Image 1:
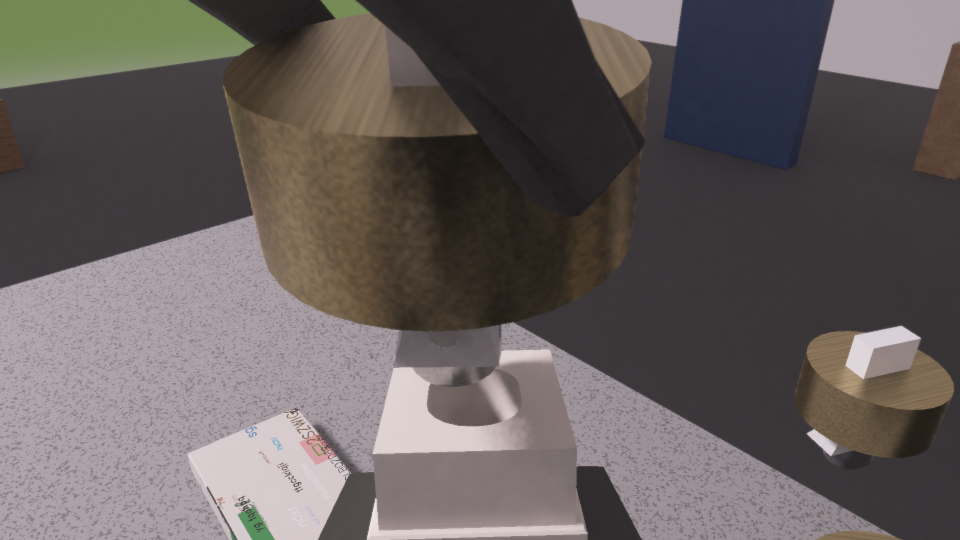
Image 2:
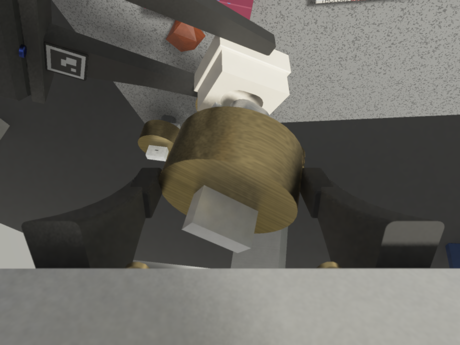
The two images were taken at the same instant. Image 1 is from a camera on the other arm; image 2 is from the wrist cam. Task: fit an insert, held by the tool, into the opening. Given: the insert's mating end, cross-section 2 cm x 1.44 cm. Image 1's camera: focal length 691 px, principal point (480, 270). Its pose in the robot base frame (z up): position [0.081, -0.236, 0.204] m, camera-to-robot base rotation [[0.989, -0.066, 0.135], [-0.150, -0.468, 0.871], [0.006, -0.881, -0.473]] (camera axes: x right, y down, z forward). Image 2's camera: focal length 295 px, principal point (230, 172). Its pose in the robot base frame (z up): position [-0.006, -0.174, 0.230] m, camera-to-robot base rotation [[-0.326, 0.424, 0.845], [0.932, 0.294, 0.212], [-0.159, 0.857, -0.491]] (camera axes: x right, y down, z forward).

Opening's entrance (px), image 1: (474, 394)
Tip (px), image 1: (455, 345)
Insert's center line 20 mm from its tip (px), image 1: (449, 236)
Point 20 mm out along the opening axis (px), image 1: (470, 273)
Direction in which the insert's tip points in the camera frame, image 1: [0.03, 0.83, 0.55]
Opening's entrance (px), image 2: (242, 102)
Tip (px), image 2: (249, 114)
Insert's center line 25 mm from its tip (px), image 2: (238, 157)
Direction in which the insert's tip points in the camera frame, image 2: [0.22, -0.81, 0.55]
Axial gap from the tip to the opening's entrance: 7.5 mm
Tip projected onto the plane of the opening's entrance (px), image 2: (248, 100)
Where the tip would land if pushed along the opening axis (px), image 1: (457, 388)
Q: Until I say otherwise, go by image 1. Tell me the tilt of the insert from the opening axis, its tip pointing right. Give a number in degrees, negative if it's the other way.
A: 1
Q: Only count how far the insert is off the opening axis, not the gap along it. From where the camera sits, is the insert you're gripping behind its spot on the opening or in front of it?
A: Behind
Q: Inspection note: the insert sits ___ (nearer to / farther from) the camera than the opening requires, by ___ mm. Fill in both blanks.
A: Farther from, 2.1 mm
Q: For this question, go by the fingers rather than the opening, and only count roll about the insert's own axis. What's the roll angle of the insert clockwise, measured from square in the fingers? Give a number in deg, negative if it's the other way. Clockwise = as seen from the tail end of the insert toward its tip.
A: 29
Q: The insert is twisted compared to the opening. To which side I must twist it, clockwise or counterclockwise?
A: Counterclockwise
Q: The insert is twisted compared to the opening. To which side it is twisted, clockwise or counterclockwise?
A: Clockwise
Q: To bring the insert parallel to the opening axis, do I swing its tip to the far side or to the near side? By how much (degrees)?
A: 16° to the near side
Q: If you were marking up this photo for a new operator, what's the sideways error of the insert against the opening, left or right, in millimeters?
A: Left, 2.7 mm
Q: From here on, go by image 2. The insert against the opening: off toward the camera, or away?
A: toward the camera
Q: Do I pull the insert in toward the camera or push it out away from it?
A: Push it out away from the camera, 1.2 mm.
